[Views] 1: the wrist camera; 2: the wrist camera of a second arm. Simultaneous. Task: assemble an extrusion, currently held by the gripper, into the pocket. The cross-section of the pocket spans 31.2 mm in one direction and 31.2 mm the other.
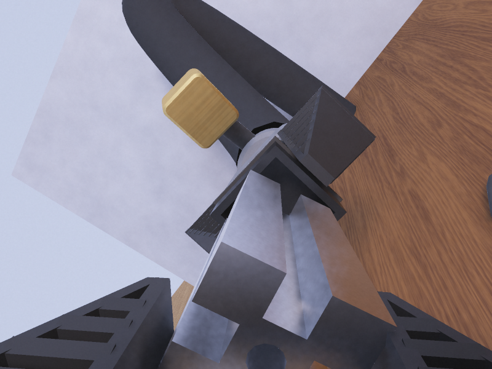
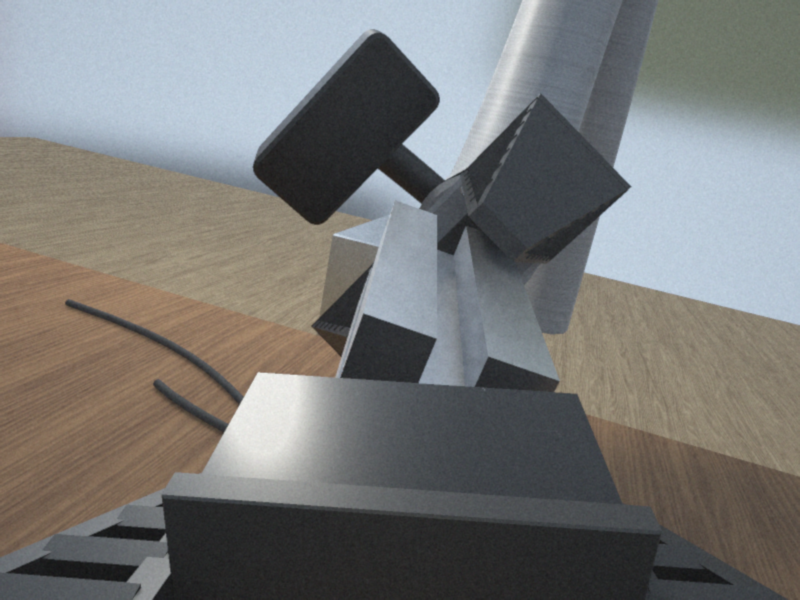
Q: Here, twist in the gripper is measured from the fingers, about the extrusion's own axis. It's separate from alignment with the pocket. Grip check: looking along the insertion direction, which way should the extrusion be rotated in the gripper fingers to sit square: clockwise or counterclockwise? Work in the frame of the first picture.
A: Counterclockwise

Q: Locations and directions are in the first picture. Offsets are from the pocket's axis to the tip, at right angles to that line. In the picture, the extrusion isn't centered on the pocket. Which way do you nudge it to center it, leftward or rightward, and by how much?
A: Rightward, 2.4 mm

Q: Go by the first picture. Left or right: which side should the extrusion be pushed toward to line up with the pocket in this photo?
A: right

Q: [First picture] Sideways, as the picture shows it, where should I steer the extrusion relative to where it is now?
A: Further right

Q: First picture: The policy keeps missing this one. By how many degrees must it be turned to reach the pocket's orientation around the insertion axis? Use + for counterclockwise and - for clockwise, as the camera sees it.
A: -17°

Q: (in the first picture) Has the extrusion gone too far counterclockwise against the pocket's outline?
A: Yes
